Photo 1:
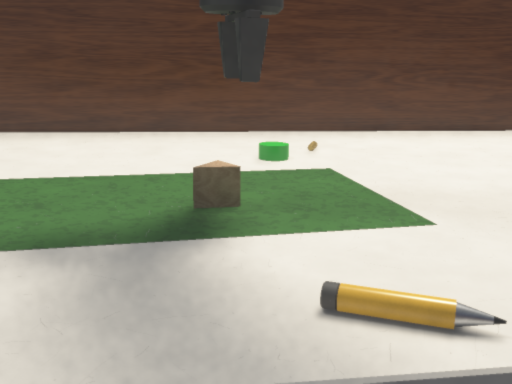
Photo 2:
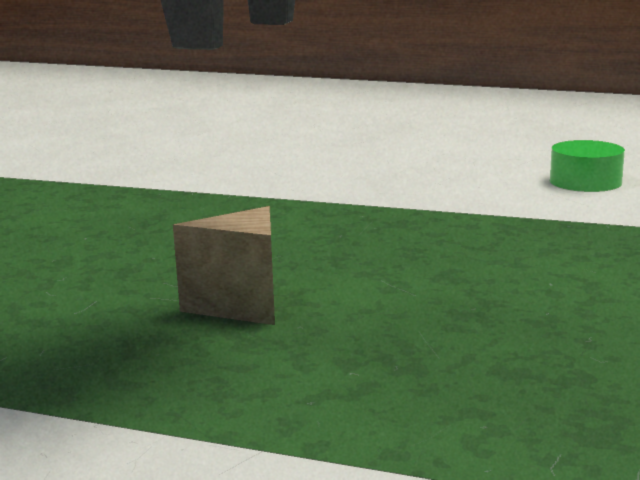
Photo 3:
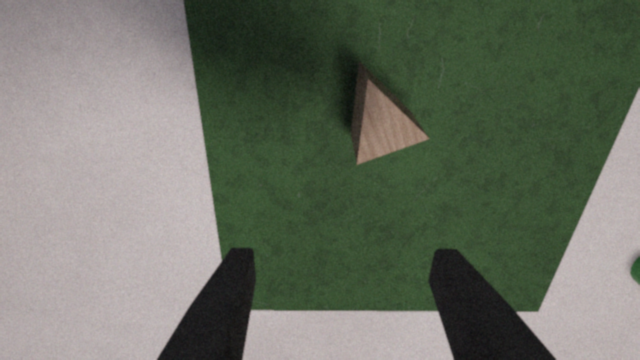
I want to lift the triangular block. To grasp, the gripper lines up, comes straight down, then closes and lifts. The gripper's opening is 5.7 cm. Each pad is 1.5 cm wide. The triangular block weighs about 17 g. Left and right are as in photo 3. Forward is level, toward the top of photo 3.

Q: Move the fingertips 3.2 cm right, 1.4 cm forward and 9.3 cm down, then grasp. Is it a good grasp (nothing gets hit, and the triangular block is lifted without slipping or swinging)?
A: Yes

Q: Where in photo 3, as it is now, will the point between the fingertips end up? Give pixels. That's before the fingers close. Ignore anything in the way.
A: (393, 119)
